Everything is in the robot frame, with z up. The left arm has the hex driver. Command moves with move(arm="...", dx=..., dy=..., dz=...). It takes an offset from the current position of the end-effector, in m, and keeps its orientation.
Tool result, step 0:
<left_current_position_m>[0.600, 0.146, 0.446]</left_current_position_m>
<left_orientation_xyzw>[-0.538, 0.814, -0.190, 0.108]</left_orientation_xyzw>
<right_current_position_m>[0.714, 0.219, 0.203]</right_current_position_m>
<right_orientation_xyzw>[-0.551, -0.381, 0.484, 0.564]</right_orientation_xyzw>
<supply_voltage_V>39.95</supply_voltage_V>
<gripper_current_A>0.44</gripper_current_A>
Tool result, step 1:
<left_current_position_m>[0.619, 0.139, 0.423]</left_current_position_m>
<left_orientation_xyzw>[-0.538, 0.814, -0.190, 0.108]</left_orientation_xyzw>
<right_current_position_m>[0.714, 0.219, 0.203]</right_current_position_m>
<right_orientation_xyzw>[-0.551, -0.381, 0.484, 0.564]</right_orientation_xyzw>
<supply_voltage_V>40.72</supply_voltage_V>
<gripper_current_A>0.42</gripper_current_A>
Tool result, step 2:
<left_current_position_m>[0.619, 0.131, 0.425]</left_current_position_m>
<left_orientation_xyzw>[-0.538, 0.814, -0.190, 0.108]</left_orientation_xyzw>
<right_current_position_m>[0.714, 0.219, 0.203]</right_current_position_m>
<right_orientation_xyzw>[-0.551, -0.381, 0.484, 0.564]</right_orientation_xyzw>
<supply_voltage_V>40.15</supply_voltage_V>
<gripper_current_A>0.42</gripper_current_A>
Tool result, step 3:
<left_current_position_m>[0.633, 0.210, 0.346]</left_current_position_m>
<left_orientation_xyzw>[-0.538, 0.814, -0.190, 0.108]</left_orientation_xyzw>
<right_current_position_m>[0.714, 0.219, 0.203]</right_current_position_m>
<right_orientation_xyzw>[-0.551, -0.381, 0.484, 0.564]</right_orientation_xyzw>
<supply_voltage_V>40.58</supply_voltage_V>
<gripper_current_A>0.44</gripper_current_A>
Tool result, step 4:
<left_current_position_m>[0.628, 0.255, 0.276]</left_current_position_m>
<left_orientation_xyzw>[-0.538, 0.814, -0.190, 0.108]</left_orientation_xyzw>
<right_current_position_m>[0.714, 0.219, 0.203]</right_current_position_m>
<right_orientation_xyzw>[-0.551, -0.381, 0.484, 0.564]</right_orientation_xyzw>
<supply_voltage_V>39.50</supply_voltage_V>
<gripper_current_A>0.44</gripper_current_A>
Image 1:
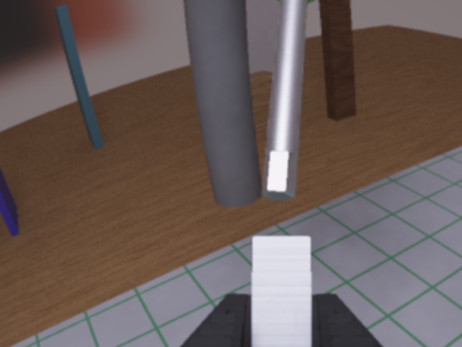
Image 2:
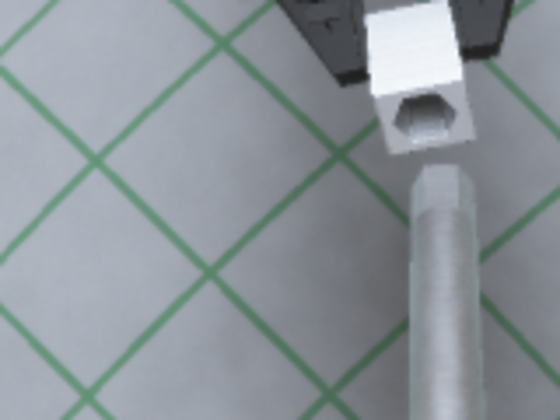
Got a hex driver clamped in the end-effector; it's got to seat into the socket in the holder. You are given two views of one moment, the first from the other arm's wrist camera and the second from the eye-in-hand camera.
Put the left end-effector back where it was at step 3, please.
move(arm="left", dx=0.005, dy=-0.045, dz=0.070)
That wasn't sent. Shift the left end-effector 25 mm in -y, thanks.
move(arm="left", dx=0.000, dy=-0.025, dz=0.000)
